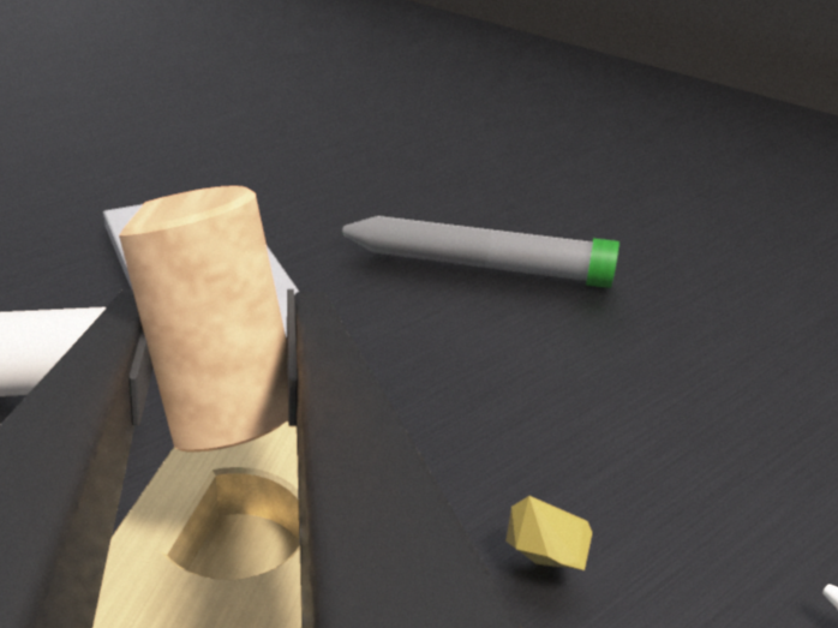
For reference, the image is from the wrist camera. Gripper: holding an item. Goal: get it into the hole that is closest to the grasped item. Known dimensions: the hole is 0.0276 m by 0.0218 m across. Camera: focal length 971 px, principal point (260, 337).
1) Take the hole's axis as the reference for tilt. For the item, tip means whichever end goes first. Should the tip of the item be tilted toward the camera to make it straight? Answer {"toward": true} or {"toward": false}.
{"toward": false}

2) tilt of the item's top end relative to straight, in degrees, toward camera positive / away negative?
-16°

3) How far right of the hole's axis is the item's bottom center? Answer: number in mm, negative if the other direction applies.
0.3

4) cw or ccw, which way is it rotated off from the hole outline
ccw

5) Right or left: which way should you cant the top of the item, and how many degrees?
Right, 9 degrees

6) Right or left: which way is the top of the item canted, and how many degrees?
Left, 9 degrees

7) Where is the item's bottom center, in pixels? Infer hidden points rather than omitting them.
(226, 419)

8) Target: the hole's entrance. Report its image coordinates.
(231, 519)

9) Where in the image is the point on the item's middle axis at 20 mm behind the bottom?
(200, 312)

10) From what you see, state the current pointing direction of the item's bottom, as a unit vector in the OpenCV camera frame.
[0.21, 0.93, 0.30]

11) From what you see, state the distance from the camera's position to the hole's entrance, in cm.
18.2 cm

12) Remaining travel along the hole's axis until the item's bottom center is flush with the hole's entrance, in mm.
20.8 mm

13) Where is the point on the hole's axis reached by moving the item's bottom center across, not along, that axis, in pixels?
(225, 431)

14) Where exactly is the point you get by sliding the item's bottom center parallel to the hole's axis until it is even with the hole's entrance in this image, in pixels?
(232, 506)
